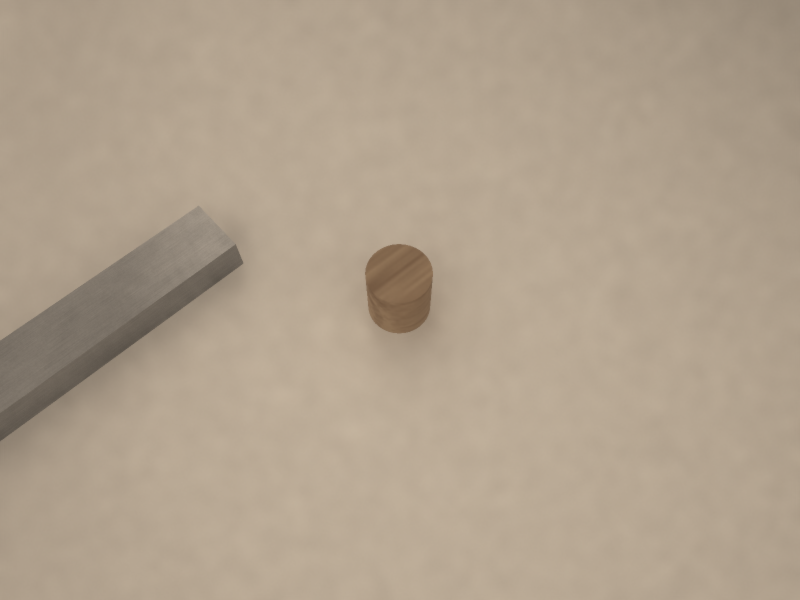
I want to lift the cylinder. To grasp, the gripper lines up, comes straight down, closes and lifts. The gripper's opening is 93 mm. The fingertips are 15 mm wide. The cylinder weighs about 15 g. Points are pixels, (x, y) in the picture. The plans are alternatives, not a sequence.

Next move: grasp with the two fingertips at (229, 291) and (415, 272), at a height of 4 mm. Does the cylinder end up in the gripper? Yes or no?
No

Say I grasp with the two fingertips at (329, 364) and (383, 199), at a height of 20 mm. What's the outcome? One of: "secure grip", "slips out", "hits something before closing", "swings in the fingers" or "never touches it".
slips out

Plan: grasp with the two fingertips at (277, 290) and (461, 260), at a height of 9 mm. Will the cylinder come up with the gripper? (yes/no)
yes
